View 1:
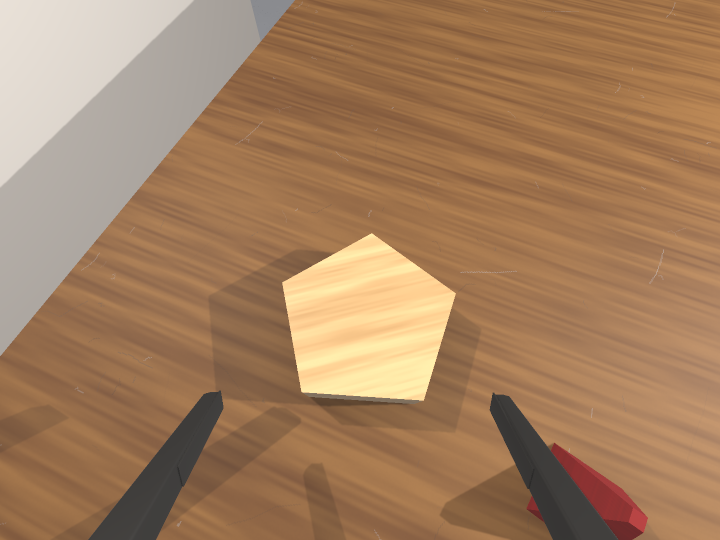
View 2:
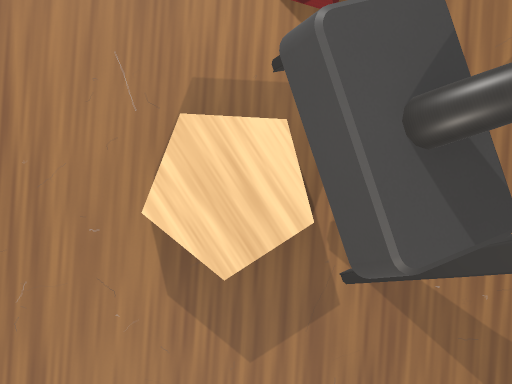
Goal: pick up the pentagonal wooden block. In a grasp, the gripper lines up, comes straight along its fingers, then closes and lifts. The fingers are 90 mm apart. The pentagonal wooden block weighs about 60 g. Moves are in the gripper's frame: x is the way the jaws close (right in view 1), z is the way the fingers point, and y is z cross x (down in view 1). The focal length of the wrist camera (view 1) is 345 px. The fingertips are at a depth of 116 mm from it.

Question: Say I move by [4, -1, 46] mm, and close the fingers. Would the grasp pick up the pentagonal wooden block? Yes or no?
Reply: Yes
